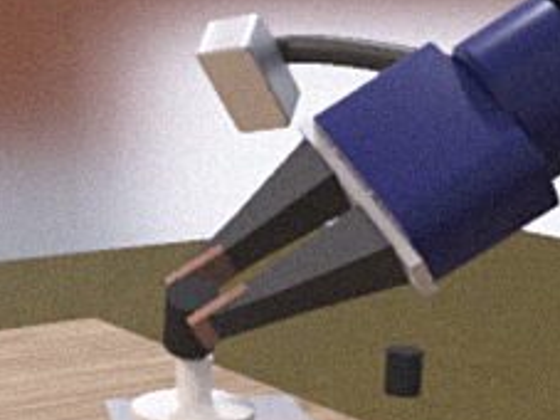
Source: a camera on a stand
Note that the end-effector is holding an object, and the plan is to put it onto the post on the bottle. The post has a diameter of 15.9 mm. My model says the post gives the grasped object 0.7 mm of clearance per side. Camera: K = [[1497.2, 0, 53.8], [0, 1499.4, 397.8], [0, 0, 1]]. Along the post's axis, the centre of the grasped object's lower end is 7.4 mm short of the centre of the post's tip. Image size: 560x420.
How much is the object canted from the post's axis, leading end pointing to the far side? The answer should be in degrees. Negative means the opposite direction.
+29
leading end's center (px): (189, 342)
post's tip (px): (194, 356)
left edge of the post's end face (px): (176, 355)
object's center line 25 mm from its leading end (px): (192, 299)
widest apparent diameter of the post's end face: 36 px
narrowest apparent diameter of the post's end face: 9 px
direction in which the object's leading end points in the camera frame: [0.01, 0.70, 0.71]
